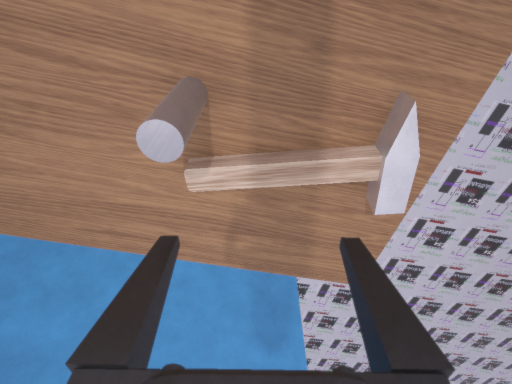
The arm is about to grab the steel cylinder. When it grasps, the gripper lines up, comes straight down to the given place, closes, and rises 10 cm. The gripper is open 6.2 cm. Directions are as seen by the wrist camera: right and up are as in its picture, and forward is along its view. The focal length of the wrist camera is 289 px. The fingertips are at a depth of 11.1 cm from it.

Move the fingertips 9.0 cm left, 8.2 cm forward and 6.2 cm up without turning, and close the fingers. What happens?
A finger hits the steel cylinder on the way in.
